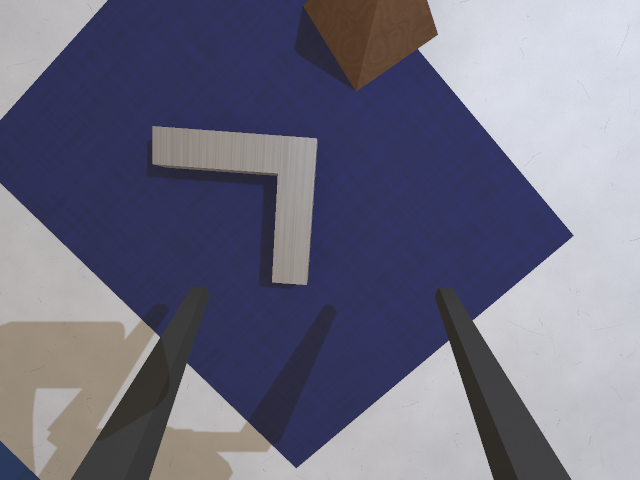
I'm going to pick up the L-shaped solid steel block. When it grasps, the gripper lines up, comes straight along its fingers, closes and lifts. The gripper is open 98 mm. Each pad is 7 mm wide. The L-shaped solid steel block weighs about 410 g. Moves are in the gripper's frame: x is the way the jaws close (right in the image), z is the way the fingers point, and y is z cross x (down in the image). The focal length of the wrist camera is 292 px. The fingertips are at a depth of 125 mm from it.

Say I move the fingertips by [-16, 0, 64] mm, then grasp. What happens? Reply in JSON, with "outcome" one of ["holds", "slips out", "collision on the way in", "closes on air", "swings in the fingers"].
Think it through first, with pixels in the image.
Open fingertips: [212, 203] and [378, 203]
Their height above the table: 14 mm
Way in: clear.
The fingers overlap it by 5 mm from their tips.
Width at the pads: 21 mm
Once gripped, the pads press on it head-on.
Weight: about 410 g
Center of mass: [261, 185]
The pads can hold that.
Answer: {"outcome": "holds"}

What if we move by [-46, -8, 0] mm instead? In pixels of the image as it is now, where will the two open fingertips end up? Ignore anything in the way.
[89, 276] and [327, 278]

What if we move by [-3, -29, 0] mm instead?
[177, 240] and [448, 241]

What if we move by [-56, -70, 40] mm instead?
[40, 87] and [303, 87]

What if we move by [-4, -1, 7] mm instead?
[202, 276] and [423, 277]

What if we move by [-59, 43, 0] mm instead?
[118, 341] and [303, 342]

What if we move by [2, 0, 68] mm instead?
[244, 201] and [407, 201]

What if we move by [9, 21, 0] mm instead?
[238, 318] and [444, 319]

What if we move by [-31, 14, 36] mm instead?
[177, 253] and [354, 254]
